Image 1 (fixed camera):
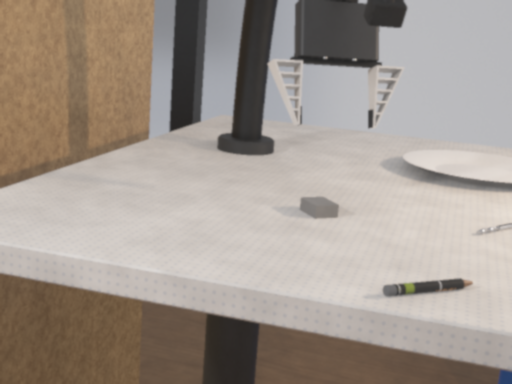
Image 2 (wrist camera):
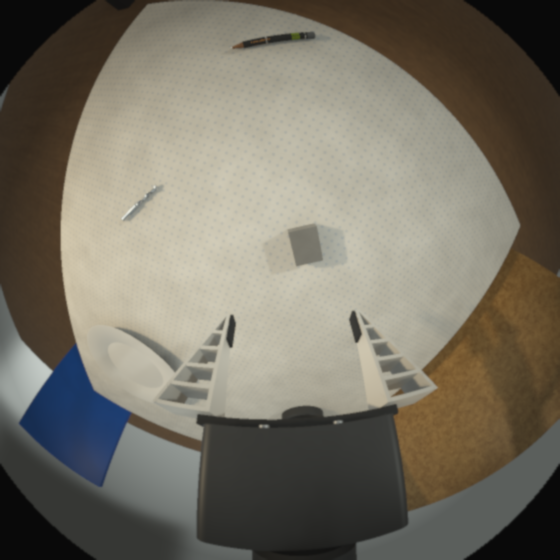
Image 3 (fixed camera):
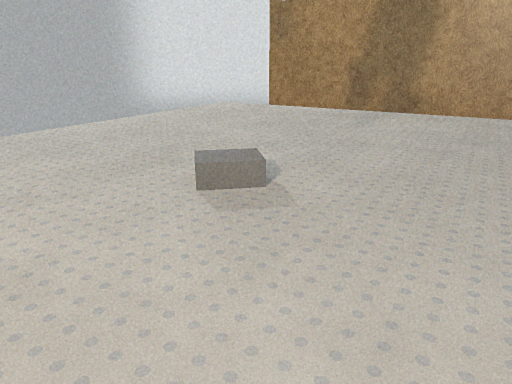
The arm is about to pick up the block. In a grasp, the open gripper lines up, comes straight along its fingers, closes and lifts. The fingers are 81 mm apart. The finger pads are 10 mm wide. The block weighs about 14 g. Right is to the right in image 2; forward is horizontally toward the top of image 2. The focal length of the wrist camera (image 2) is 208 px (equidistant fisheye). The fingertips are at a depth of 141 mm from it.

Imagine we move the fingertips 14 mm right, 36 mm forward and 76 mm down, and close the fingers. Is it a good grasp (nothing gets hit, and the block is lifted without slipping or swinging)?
No

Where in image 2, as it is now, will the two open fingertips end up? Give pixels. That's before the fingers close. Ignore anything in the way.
[261, 238] and [345, 237]

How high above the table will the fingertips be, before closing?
19 mm

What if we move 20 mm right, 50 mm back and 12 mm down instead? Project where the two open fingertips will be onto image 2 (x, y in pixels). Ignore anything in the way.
[267, 355] and [356, 350]

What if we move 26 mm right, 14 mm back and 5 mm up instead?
[272, 338] and [380, 331]

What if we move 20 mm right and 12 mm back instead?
[264, 332] and [371, 326]

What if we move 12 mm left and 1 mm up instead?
[218, 319] and [334, 316]

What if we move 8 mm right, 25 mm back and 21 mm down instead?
[251, 327] and [346, 323]

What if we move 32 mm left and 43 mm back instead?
[204, 357] and [301, 358]

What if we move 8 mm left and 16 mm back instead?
[227, 335] and [336, 332]

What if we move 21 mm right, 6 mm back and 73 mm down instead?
[269, 280] and [348, 277]
